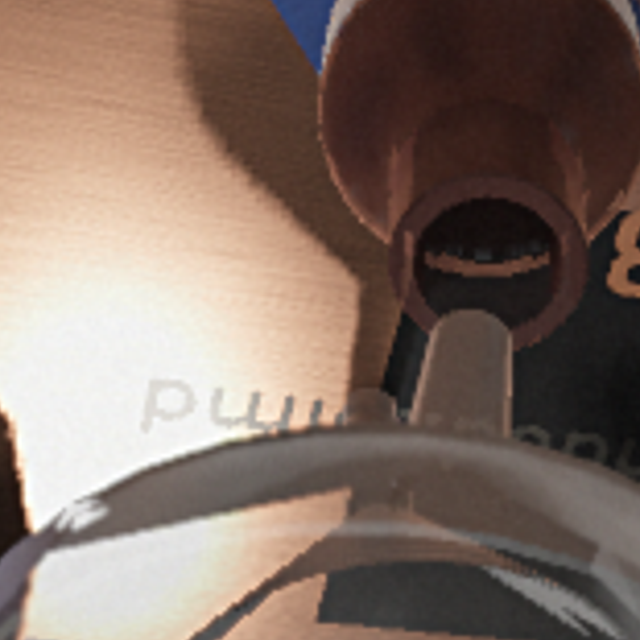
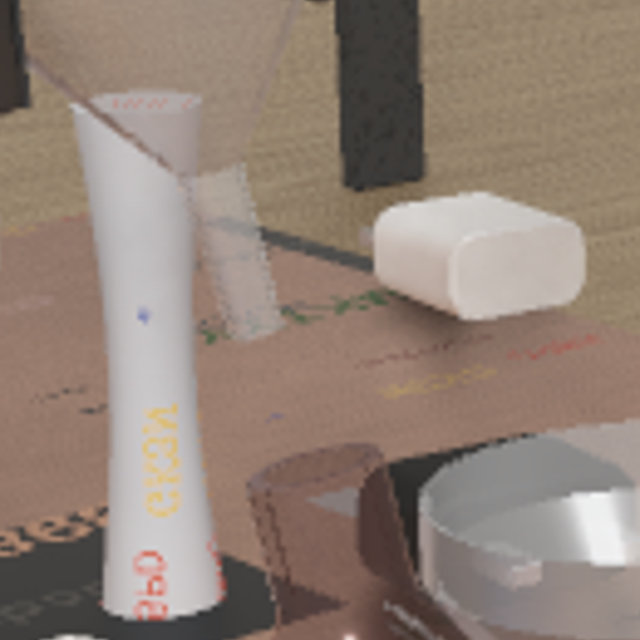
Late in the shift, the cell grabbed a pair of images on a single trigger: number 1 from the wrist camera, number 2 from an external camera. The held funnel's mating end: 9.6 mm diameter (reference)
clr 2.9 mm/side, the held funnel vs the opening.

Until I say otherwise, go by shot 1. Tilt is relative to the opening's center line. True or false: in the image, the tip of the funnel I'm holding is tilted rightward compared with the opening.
True
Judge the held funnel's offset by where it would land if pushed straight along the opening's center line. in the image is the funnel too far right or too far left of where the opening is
too far left
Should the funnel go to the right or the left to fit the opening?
It should go to the right.
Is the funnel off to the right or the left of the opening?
It's off to the left.
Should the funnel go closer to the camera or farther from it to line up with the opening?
Farther
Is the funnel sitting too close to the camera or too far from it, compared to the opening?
Too close
